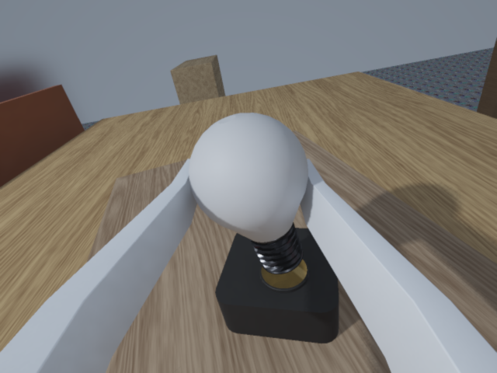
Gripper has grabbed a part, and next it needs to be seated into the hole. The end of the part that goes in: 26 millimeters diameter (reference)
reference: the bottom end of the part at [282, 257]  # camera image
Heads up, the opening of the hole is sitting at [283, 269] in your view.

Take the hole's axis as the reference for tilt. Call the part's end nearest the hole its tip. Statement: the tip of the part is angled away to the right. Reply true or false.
true
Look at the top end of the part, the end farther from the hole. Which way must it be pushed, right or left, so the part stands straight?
Right
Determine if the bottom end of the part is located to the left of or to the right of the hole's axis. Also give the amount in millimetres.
0.0 mm
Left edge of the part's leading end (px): [262, 261]
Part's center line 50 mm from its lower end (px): [254, 187]
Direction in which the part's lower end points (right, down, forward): [0.33, 0.80, 0.49]
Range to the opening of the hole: 16.7 cm
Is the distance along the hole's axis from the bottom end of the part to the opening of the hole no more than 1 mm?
No
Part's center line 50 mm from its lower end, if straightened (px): [271, 183]
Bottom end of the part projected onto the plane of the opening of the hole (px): [283, 269]
